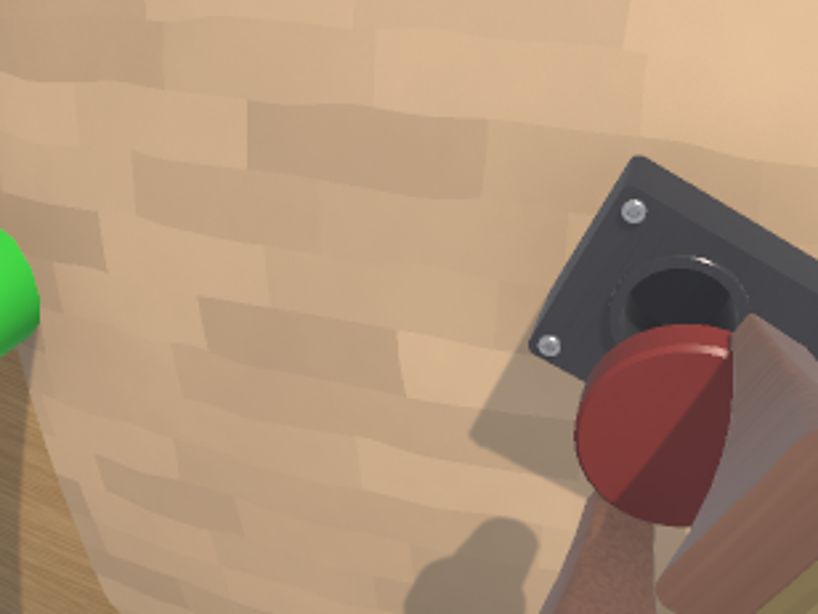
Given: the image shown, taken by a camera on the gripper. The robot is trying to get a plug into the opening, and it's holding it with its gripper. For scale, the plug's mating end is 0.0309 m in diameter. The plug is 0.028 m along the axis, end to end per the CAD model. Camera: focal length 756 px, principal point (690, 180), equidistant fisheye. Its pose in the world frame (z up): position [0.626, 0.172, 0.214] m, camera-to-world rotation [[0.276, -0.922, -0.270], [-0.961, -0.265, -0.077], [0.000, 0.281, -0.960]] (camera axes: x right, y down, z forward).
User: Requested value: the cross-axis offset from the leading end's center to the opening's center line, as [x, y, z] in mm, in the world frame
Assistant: [-3.7, 0.6, 0.0]

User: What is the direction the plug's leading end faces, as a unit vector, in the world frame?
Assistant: [-0.04, 0.01, -1.00]

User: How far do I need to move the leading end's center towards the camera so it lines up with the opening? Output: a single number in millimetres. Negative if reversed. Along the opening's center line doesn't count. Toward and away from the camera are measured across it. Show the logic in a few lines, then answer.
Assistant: Leading end at (684, 374), opening at (679, 322)
Gap along the axis ≈ 32.5 mm
Pushed straight in, it lands at (685, 311)
Its miss has a component of 11.5 px towards the camera
Scale that way ≈ 3.38 px/mm
Offset = 11.5 / 3.38 = 3.4 mm
Answer: -3.4

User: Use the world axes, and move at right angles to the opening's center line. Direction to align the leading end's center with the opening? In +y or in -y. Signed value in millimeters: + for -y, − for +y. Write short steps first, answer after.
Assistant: Move right ≈ -1.5 mm, along [0.25, -0.97, 0.00]
Move away from the camera ≈ 3.4 mm, along [-0.97, -0.25, 0.00]
y: -1.5 × -0.97 + 3.4 × -0.25 = 0.6 mm
Answer: -0.6

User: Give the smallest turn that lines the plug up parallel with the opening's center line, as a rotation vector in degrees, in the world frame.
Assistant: [-1, -2, 0]

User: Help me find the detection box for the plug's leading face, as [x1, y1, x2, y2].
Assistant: [632, 328, 736, 418]

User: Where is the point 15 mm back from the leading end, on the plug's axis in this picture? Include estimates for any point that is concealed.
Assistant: (685, 409)

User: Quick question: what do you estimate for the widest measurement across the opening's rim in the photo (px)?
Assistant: 117

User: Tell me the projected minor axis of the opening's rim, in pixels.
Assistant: 104

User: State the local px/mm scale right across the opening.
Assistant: 3.8

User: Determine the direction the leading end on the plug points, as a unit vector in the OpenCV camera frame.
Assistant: [-0.02, -0.25, 0.97]

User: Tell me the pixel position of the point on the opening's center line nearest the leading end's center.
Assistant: (677, 387)
